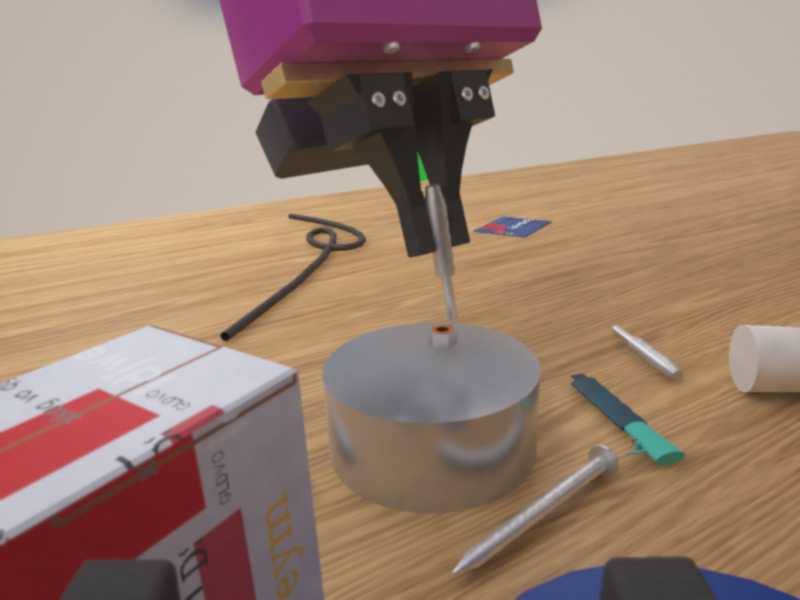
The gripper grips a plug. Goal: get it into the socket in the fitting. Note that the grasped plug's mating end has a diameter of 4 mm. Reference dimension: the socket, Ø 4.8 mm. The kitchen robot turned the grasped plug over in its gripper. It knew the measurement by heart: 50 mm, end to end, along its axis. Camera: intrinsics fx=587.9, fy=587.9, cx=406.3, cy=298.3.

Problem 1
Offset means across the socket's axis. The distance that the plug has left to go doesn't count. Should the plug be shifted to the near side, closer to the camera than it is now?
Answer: Yes

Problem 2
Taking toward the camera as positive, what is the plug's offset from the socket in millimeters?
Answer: -8.6 mm

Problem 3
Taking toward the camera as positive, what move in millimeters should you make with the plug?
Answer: 8.6 mm

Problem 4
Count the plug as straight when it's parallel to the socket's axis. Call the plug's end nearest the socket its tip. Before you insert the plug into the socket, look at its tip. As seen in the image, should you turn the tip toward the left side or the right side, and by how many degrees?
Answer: The left side, 8 degrees

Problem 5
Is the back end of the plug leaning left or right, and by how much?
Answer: Left, 8°

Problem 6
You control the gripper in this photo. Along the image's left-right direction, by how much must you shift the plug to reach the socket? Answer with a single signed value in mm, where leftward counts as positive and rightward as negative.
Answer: +3.9 mm
